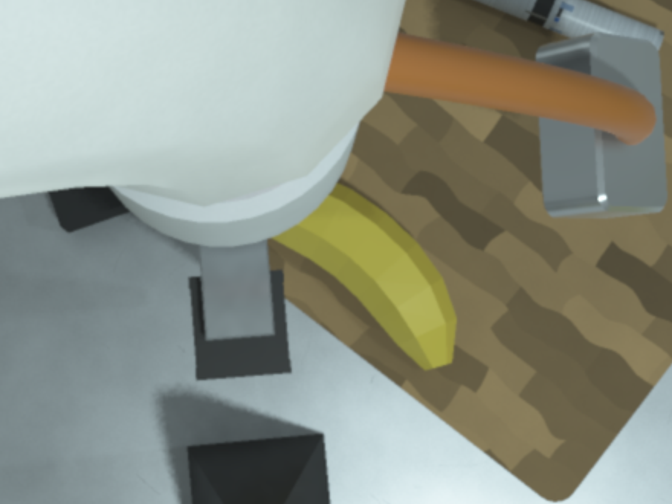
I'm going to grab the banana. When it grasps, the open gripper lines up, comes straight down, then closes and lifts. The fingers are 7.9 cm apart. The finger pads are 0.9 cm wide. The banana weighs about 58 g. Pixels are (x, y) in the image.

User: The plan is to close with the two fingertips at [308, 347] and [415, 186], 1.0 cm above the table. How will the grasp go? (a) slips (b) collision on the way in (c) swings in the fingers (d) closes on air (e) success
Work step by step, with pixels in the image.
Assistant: Way in: clear.
The fingers overlap it by 1.8 cm from their tips.
Width at the pads: 3.4 cm
Once gripped, the pads press on it about 5° from head-on.
Weight: about 58 g
Center of mass: [354, 252], 0.8 cm horizontally from the middle of where it's gripped
The pads can hold that.
Answer: e
